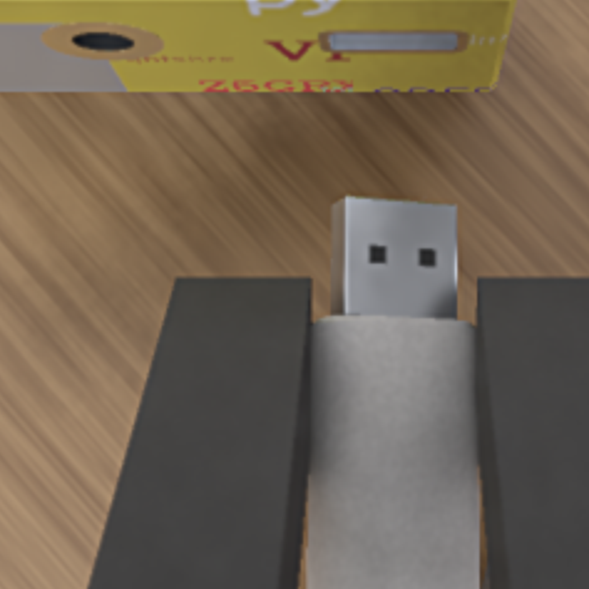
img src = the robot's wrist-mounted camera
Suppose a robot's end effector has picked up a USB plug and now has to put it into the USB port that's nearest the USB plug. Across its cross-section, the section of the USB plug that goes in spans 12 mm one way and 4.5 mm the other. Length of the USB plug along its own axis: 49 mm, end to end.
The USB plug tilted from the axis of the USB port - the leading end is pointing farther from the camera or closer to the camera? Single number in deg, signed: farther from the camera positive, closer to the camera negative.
0

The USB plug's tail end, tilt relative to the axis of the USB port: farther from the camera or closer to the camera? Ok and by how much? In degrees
0°

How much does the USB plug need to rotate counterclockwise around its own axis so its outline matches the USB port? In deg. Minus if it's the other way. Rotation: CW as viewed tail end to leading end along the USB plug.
21

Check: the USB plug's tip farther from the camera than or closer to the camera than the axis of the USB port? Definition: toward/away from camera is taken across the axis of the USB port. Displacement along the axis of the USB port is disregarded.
Farther

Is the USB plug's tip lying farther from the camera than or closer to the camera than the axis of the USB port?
Farther

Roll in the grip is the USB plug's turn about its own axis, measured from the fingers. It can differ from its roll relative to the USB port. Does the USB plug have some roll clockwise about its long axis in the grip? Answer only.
Yes

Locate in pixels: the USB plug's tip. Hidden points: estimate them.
[394, 203]

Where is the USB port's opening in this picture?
[393, 41]

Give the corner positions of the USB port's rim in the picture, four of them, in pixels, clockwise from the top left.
[328, 33], [458, 33], [456, 49], [331, 49]

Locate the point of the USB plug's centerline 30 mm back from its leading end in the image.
[394, 507]

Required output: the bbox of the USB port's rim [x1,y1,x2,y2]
[328, 33, 458, 49]

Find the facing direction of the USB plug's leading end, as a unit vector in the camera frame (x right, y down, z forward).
[0.00, -0.98, 0.19]

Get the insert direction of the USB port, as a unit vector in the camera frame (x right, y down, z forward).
[0.00, -0.98, 0.19]

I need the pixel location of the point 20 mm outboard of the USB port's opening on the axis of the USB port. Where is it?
[393, 243]

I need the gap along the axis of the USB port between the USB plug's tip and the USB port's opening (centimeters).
1.46 cm

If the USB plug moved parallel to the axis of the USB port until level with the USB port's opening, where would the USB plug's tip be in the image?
[394, 64]

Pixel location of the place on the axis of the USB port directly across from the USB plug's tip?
[393, 188]
